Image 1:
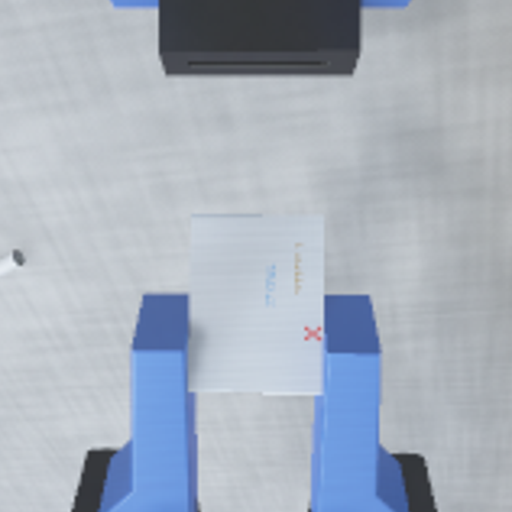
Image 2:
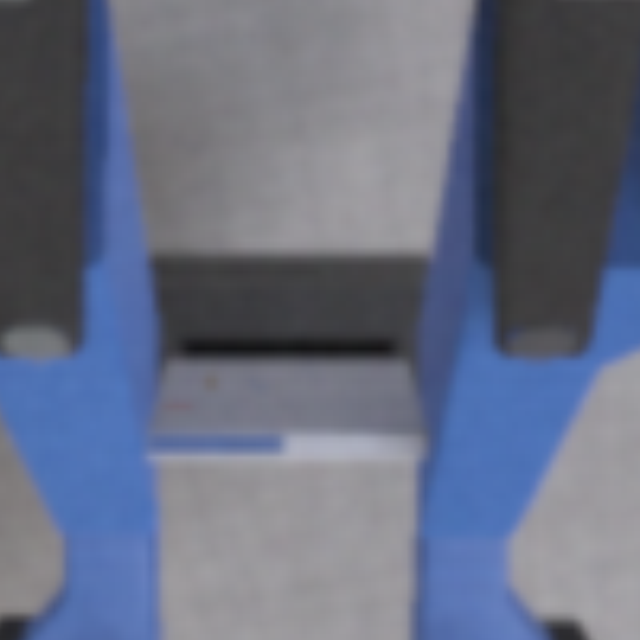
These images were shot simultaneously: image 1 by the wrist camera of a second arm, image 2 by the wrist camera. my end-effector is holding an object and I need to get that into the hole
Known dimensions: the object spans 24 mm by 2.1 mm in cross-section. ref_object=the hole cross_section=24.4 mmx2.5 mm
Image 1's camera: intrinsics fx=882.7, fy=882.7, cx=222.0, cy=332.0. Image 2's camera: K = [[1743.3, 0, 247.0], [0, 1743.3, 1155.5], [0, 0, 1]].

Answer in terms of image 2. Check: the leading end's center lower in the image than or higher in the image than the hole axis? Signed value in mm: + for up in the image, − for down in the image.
2.5
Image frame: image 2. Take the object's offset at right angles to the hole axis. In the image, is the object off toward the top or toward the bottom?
Top
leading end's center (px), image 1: (257, 215)
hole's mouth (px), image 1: (259, 64)
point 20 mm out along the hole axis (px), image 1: (257, 174)
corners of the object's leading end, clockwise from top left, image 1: (190, 213), (324, 215), (323, 217), (191, 215)
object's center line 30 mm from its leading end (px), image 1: (255, 381)
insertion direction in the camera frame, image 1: [0.01, -1.00, 0.04]
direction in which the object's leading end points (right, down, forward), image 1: [0.02, -1.00, 0.04]
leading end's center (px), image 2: (287, 372)
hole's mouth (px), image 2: (287, 351)
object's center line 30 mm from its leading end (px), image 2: (287, 439)
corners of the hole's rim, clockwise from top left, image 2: (181, 339), (395, 339), (394, 363), (181, 362)
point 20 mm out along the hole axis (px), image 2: (287, 386)
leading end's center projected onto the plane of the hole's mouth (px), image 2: (288, 327)
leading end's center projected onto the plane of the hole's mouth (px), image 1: (259, 69)
